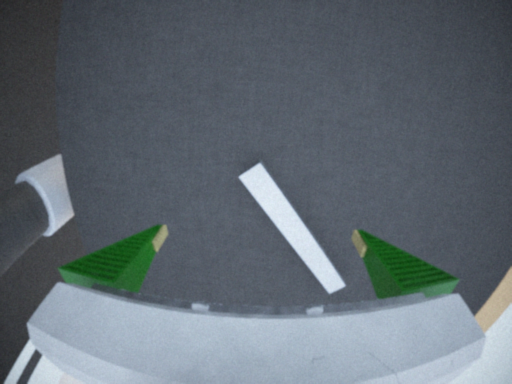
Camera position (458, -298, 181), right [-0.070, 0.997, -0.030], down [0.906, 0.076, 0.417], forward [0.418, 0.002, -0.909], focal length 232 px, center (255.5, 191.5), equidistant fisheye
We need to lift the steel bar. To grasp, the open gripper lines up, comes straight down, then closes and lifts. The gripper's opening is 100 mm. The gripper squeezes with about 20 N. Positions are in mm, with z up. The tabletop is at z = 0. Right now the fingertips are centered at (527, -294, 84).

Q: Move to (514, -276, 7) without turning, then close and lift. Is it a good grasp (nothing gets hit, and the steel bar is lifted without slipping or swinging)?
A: No.

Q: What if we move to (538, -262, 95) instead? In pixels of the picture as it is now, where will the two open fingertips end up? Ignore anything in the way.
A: (221, 266) and (399, 262)

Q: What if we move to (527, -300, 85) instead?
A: (156, 229) and (343, 235)
